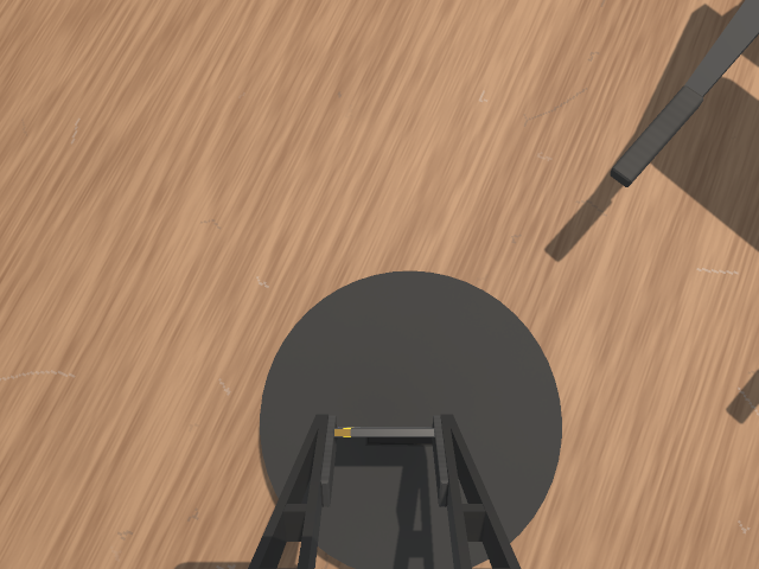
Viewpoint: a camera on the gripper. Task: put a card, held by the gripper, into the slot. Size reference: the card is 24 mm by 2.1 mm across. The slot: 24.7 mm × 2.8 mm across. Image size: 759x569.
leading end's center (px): (384, 430)
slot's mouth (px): (408, 440)
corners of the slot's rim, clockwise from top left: (367, 434), (450, 436), (450, 445), (366, 444)
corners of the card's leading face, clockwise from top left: (343, 427), (426, 427), (426, 434), (343, 434)
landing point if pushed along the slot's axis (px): (385, 430)
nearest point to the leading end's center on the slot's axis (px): (409, 440)
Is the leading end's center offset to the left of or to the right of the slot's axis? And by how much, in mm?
6.9 mm left
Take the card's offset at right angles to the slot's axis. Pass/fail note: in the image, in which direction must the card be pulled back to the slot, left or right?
Right
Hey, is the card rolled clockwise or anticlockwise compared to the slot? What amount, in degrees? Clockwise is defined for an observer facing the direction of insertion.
1 degree anticlockwise
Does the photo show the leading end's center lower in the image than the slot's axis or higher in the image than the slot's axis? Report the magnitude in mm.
2.7 mm higher
